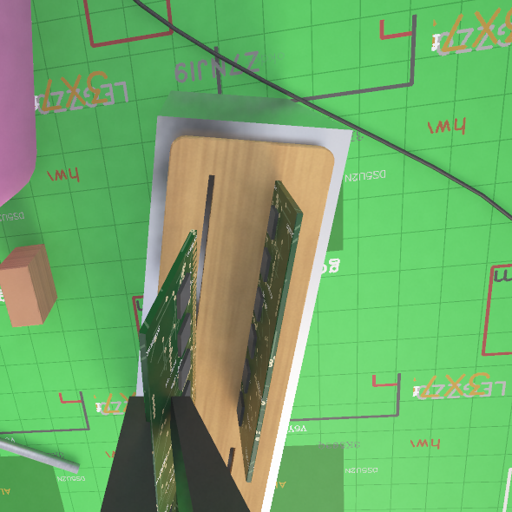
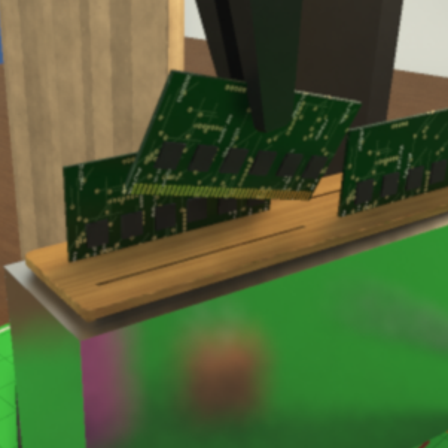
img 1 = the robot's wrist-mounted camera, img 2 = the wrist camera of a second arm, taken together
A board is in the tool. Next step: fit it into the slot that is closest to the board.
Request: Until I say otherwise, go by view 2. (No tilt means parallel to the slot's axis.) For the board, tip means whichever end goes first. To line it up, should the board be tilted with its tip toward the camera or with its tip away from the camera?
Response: Tilt it 2° with its tip toward the camera.

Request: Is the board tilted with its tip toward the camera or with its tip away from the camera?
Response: It's tilted 2° with its tip away from the camera.

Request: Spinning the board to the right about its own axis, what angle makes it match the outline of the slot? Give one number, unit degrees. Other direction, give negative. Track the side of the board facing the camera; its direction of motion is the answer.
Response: -4

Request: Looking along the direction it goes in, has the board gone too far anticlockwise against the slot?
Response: Yes

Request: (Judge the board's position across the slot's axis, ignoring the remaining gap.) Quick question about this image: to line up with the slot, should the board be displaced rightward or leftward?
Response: It should be displaced leftward.

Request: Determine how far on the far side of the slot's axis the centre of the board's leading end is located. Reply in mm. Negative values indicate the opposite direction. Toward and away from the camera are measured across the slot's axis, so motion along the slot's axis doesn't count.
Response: 3.0

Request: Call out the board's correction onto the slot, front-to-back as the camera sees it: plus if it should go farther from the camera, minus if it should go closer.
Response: -3.0 mm

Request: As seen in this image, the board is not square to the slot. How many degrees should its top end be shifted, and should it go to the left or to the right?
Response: 22 degrees, to the left

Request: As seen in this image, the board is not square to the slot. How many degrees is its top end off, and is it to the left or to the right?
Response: 22 degrees, to the right
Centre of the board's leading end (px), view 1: (193,346)
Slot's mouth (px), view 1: (196,301)
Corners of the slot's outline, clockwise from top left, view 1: (208,180), (214,181), (187,402), (182,401)
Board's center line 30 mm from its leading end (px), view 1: (163,424)
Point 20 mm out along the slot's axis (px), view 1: (197,330)
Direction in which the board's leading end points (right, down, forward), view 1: [0.36, -0.57, 0.74]
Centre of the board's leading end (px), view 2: (225,196)
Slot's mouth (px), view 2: (208,253)
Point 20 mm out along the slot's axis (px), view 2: (210,199)
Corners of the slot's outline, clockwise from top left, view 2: (100,282), (299,226), (302,228), (103,284)
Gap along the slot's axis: 20.1 mm
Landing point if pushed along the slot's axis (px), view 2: (222,250)
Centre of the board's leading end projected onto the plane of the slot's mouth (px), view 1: (193,315)
